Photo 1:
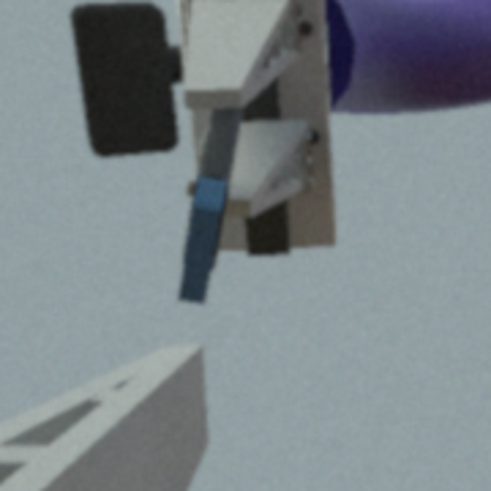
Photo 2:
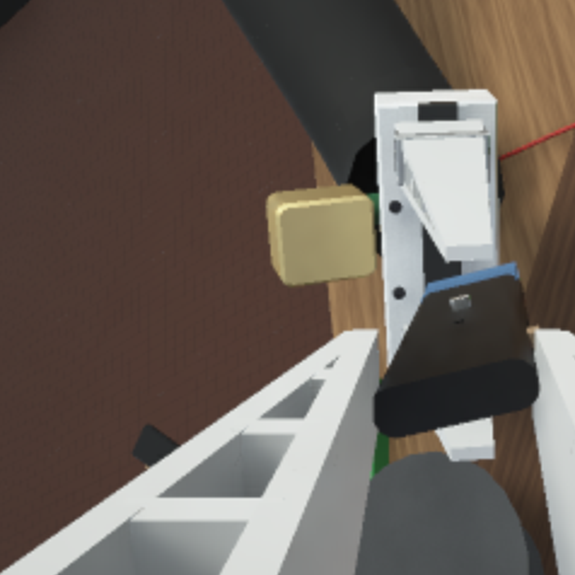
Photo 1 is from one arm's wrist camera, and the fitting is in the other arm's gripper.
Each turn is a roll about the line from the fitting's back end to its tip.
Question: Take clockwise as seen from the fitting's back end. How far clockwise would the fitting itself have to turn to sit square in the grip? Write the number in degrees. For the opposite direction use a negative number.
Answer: 14.7
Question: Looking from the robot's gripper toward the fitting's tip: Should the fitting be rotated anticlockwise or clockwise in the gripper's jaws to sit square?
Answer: Clockwise
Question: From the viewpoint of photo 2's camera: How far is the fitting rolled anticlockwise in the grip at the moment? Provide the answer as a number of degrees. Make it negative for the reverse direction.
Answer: 14.7
